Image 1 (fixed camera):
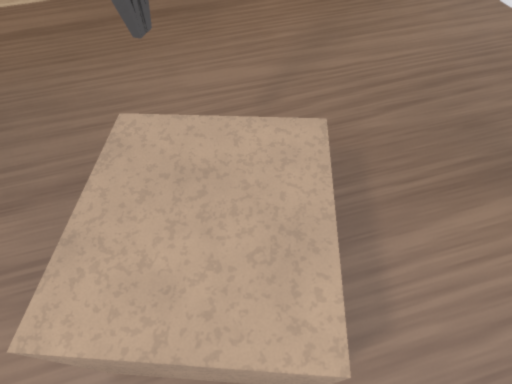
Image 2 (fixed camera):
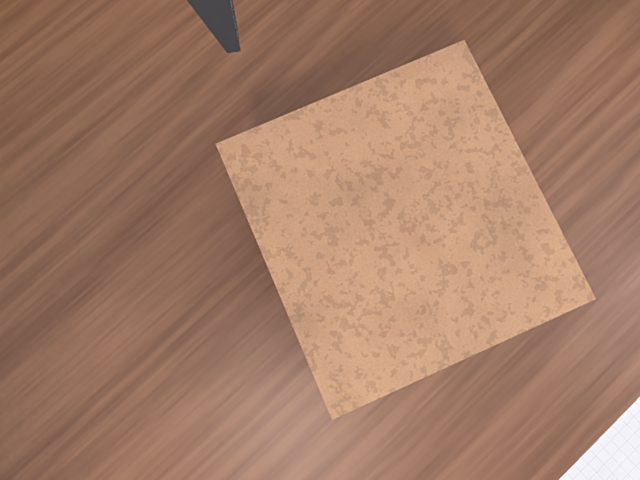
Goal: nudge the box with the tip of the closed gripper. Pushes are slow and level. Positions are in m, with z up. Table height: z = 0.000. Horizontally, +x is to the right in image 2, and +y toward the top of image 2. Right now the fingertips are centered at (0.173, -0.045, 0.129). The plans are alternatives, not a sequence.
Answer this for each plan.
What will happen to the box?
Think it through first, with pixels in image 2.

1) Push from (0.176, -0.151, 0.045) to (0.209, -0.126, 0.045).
Center of mass: (384, 232)
Path: (266, 325) to (329, 278)
Looking along the push, its line passes 0.002 m right of the center of mass.
That leaves almost no lever to turn it.
Answer: It slides along with almost no turn.

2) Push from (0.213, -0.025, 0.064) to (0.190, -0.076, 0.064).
Center of mass: (384, 232)
Path: (338, 81) to (291, 177)
Looking along the push, its line passes 0.055 m right of the center of mass.
Pushing on the right turns it counterclockwise.
Answer: It slides, and turns counterclockwise by about 25° (seen from above).

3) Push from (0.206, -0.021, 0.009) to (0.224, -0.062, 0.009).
Center of mass: (384, 232)
Path: (323, 117) to (351, 178)
Looking along the push, its line passes 0.002 m left of the center of mass.
That leaves almost no lever to turn it.
Answer: It slides along with almost no turn.
